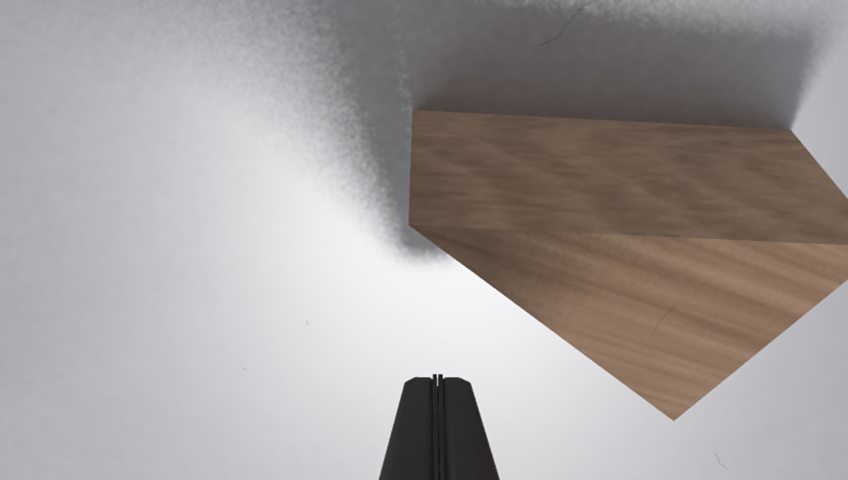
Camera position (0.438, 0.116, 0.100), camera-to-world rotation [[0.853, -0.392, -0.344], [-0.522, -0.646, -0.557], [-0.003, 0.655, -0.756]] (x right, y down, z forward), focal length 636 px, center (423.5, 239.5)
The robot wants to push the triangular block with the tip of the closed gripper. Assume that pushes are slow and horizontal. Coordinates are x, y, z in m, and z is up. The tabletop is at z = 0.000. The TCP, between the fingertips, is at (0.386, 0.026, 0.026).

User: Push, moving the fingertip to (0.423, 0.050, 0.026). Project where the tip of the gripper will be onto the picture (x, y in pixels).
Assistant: (565, 236)

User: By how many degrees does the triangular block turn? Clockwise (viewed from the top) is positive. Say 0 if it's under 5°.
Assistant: 34
